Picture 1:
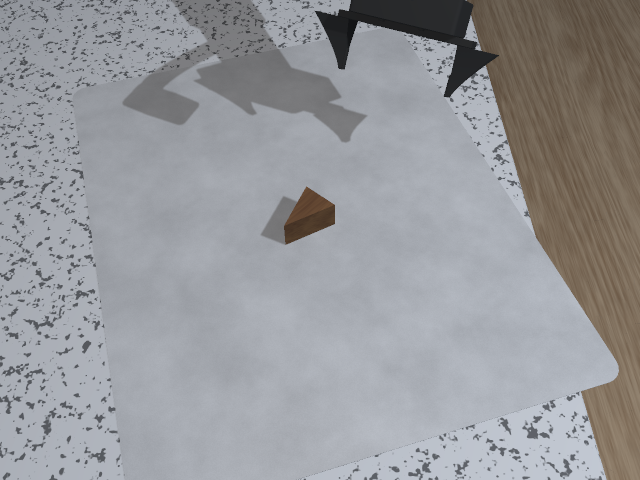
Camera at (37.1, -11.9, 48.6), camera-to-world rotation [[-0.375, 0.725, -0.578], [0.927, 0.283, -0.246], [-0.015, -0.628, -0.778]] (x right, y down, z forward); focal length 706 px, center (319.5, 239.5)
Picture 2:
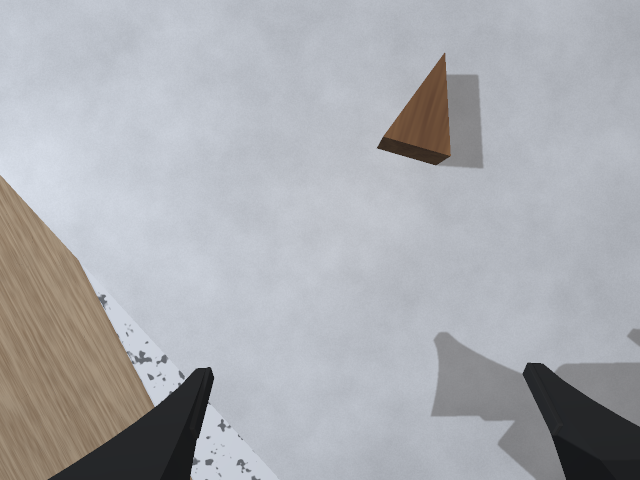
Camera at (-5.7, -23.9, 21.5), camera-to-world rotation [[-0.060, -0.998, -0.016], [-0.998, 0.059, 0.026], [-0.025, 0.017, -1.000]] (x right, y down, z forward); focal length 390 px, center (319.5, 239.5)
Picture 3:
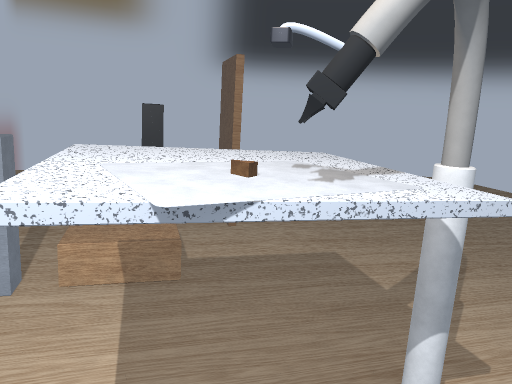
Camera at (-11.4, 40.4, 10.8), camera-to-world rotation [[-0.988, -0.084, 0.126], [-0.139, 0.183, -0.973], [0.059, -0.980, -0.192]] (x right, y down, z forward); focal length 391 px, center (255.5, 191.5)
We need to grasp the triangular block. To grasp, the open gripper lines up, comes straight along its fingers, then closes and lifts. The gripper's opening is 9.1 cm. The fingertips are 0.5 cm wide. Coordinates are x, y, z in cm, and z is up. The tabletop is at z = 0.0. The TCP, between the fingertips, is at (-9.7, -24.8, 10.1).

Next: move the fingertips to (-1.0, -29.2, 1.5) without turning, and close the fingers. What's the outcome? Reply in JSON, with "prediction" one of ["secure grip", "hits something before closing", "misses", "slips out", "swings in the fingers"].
{"prediction": "secure grip"}

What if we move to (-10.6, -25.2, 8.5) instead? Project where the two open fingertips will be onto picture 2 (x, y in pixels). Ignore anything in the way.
(240, 379) and (513, 375)

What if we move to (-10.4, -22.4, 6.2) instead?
(184, 358) and (414, 354)

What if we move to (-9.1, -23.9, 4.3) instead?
(230, 313) and (437, 309)

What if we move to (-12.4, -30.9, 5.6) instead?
(399, 390) and (626, 387)

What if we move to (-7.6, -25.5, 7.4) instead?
(249, 286) and (502, 281)

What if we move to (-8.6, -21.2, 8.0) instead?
(129, 323) and (388, 319)
